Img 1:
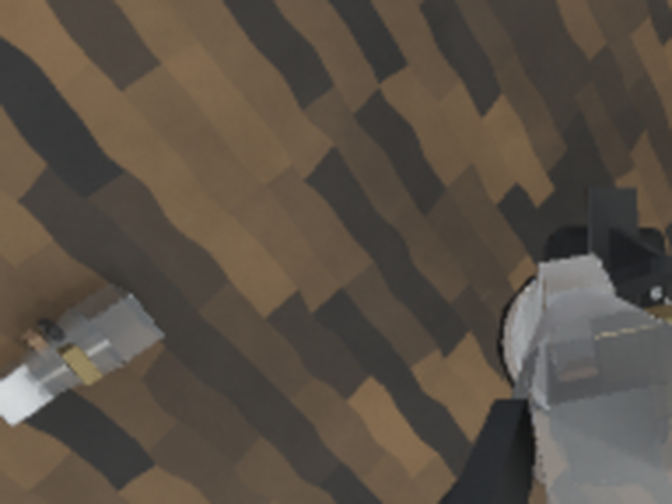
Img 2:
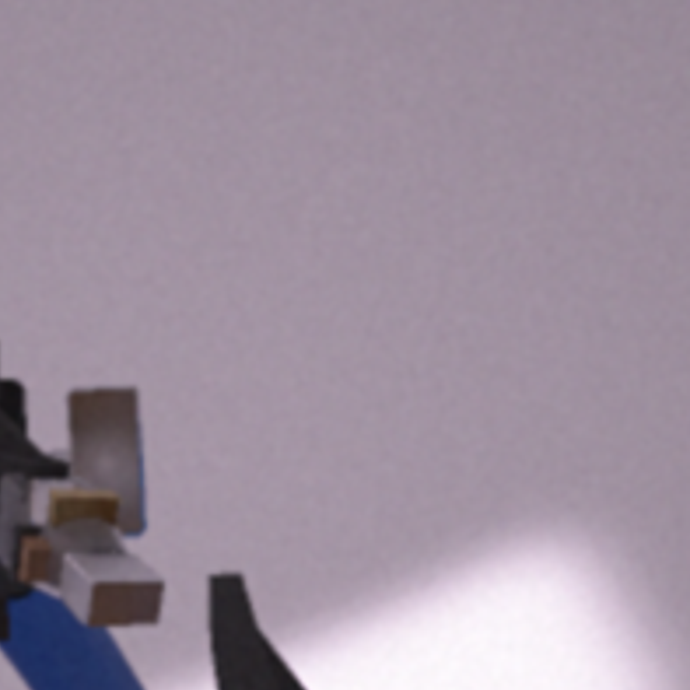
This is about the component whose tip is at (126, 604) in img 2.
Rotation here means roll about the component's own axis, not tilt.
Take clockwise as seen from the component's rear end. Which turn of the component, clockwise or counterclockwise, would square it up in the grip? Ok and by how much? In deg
clockwise, 4.9 degrees

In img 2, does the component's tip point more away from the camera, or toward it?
toward
